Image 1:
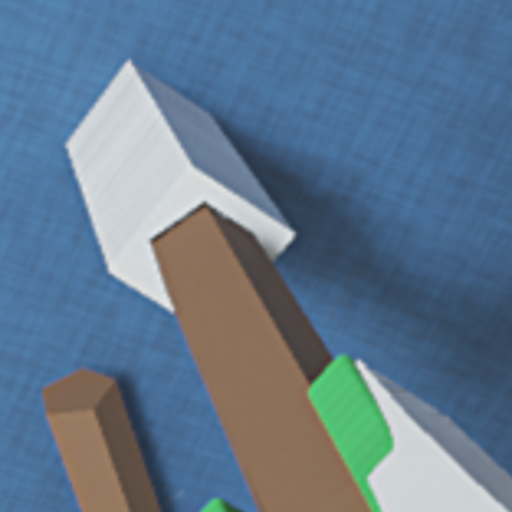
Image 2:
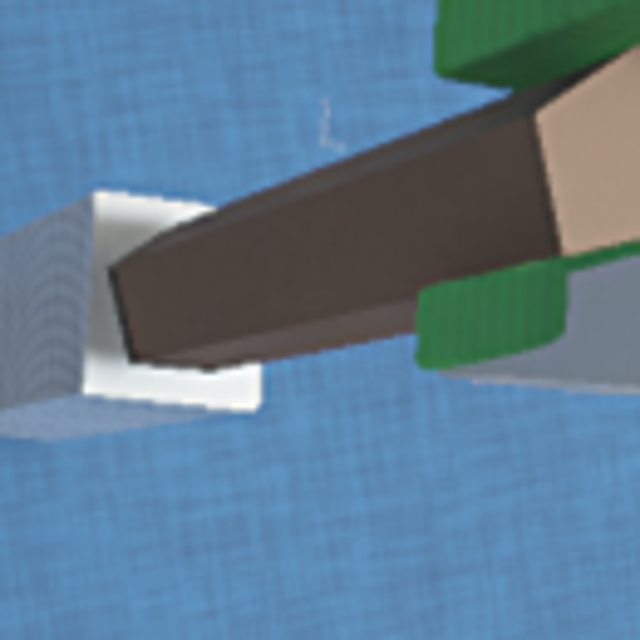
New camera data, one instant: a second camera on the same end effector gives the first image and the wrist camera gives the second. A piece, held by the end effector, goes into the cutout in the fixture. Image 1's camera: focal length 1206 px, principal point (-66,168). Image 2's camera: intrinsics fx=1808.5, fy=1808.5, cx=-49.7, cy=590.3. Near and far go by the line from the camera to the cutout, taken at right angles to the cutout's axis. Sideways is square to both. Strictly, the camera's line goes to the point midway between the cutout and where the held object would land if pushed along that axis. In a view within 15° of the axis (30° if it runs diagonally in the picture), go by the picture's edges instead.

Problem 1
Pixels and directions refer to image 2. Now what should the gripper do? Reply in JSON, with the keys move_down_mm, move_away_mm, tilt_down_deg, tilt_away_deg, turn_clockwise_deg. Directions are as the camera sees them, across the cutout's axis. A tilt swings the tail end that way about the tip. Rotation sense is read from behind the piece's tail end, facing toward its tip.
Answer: {"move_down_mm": 0.0, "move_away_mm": -0.1, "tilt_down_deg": 0, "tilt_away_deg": 0, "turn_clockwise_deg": 0}
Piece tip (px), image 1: (203,258)
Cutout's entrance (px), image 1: (202,253)
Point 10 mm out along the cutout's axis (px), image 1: (217,282)
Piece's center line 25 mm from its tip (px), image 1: (245,338)
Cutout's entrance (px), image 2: (177,302)
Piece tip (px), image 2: (185,299)
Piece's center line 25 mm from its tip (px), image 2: (308,264)
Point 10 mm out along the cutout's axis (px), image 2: (222,289)
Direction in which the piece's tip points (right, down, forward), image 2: [-0.32, -0.02, 0.95]
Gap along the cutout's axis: 1.6 mm
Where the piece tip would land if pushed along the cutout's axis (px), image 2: (178,301)
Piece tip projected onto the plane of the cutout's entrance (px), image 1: (201,253)
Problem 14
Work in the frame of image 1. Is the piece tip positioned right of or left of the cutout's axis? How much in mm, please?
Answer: 0.1 mm left
